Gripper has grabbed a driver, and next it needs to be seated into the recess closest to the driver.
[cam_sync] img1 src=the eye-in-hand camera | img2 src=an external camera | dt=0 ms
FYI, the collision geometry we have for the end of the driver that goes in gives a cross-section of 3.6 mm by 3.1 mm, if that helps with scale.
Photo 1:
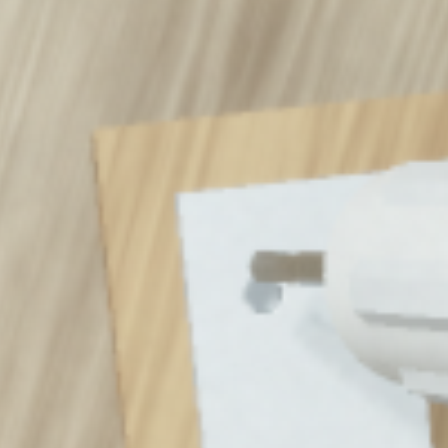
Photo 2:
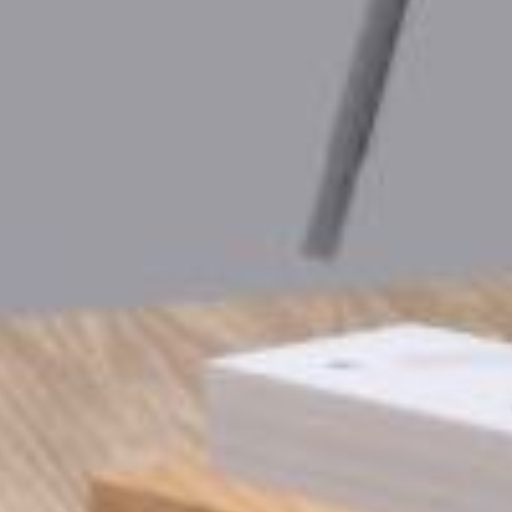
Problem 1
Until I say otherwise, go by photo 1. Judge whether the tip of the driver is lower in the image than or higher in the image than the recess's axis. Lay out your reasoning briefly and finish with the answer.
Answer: Tip at (262, 266), recess at (264, 295)
Gap along the axis ≈ 9.8 mm
Pushed straight in, it lands at (255, 262)
Its miss has a component of 33.2 px up in the image
Scale that way ≈ 9.17 px/mm
Offset = 33.2 / 9.17 = 3.6 mm
=> higher
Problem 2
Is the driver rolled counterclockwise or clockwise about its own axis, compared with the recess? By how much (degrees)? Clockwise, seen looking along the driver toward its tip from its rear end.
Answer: Hard to tell from this view: somewhere between 33° clockwise and 1° clockwise. I'd look again from closer, or from another side.
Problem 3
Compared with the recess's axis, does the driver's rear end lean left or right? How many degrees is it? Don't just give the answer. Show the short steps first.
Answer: Tip at (262, 266)
30 mm back along its center line: (398, 273)
If it were straight, that would be at (289, 279)
The difference has a component of 111.7 px right
At about 10.94 px/mm, that's 111.7 / 10.94 = 10.2 mm
Its rear end leans asin(10.2 / 30) = 20° that way, so its tip points left
=> right, 20°
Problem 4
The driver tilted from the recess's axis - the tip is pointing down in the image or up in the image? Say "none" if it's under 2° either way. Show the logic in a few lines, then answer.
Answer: Tip at (262, 266)
30 mm back along its center line: (398, 273)
If it were straight, that would be at (289, 279)
The difference has a component of 5.7 px up in the image
At about 10.93 px/mm, that's 5.7 / 10.93 = 0.5 mm
Its rear end leans asin(0.5 / 30) = 1° that way, so its tip points down in the image
=> none
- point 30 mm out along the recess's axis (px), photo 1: (290, 312)
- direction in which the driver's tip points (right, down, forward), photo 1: [-0.34, -0.04, 0.94]
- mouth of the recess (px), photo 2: (348, 364)
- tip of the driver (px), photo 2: (317, 259)
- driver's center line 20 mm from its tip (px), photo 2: (372, 58)
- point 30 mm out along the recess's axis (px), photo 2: (339, 54)
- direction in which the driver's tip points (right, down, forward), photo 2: [-0.24, 0.96, -0.16]
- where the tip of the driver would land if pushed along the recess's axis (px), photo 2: (320, 360)
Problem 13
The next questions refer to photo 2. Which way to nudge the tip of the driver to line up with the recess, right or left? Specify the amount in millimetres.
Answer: right, 2.6 mm
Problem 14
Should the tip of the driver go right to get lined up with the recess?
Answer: yes
